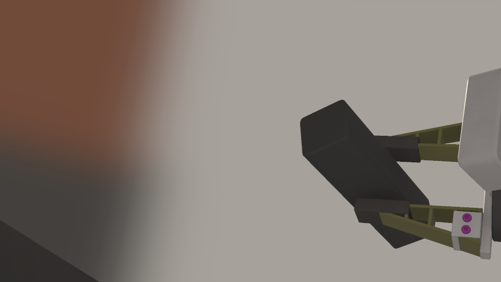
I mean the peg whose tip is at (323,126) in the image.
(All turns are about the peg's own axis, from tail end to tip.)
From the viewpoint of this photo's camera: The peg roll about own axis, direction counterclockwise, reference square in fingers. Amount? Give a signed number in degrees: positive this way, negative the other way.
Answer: 18
